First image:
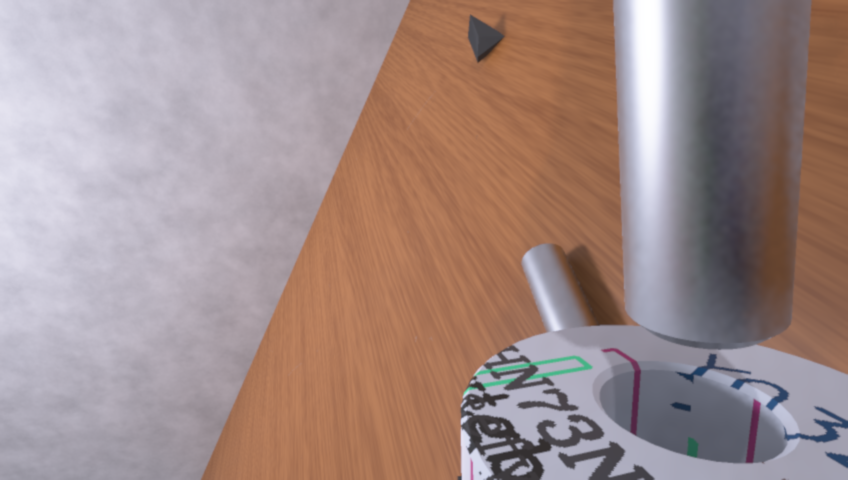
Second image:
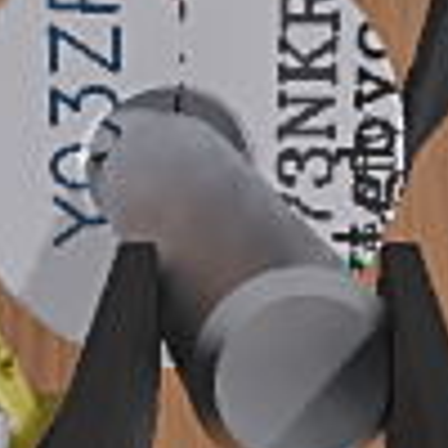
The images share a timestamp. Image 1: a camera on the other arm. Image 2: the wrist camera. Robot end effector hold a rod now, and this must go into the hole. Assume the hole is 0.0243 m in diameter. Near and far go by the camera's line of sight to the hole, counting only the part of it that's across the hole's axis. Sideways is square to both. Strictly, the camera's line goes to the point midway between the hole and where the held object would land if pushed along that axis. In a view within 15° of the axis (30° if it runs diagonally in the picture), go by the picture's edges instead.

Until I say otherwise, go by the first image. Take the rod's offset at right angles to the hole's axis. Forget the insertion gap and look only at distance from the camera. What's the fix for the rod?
Move it away from the camera.

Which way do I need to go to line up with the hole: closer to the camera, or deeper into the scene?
Deeper into the scene.

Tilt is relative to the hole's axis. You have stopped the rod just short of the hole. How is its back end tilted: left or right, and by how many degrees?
Left, 4°

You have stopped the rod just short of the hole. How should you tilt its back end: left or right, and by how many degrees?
Right, 4°

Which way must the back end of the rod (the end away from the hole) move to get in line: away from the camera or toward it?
Away from the camera

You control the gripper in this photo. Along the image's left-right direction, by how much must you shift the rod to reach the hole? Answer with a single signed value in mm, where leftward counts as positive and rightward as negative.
+0.9 mm

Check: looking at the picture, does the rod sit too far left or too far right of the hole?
Too far right
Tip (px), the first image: (701, 321)
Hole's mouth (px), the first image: (686, 402)
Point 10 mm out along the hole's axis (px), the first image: (691, 340)
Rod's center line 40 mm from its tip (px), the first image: (703, 17)
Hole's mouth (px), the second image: (168, 171)
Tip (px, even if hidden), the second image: (169, 182)
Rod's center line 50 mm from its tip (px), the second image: (230, 273)
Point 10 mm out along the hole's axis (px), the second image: (169, 186)
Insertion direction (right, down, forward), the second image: [-0.07, -0.29, 0.95]
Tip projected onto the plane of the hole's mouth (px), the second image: (168, 163)
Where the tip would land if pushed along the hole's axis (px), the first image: (693, 406)

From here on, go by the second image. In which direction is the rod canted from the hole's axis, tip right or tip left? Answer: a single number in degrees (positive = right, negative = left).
-7

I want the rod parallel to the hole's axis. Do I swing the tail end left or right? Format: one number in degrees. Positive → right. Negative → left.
-7

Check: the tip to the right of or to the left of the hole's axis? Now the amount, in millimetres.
0.0 mm
